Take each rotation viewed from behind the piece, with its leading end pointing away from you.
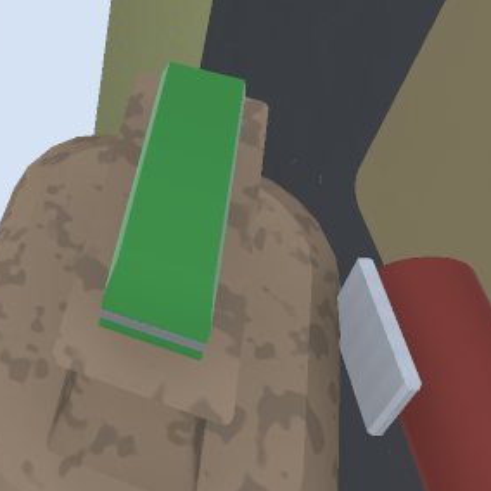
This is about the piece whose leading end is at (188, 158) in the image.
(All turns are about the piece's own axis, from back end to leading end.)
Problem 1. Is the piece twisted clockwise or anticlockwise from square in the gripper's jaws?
anticlockwise
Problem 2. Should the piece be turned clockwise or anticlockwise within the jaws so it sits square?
clockwise
